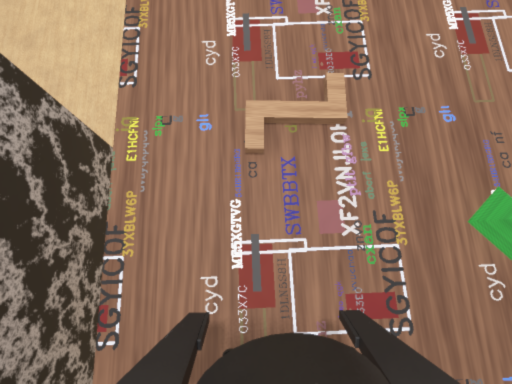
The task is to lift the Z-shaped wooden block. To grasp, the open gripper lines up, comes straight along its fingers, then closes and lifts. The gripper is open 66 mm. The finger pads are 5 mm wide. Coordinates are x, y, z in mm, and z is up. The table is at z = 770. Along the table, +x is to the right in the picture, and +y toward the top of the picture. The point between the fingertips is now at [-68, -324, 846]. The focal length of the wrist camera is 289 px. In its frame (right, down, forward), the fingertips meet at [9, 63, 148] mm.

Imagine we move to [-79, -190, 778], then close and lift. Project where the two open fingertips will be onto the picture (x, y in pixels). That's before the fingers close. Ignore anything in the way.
[215, 134] and [292, 133]

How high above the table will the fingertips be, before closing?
8 mm

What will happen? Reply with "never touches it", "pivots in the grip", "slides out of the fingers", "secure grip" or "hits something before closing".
secure grip

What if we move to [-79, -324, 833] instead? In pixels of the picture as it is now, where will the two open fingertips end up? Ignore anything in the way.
[193, 312] and [312, 310]

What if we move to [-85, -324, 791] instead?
[196, 303] and [291, 301]

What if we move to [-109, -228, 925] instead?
[61, 40] and [260, 38]

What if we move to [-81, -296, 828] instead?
[194, 260] and [305, 258]
